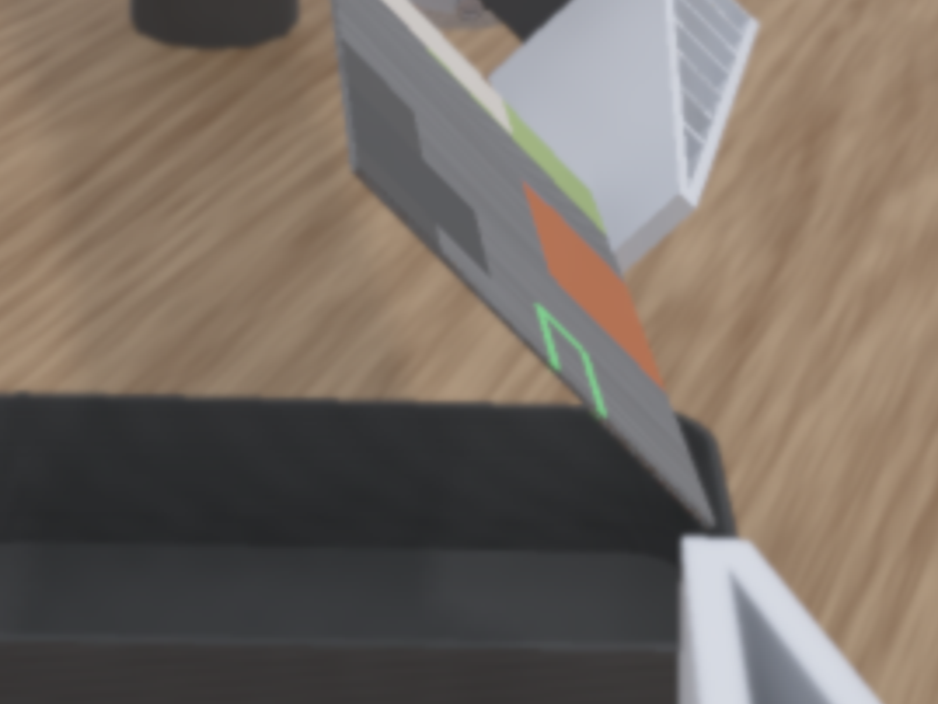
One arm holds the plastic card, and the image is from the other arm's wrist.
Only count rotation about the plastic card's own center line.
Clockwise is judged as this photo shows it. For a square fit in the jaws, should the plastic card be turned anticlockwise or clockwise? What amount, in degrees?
2° anticlockwise
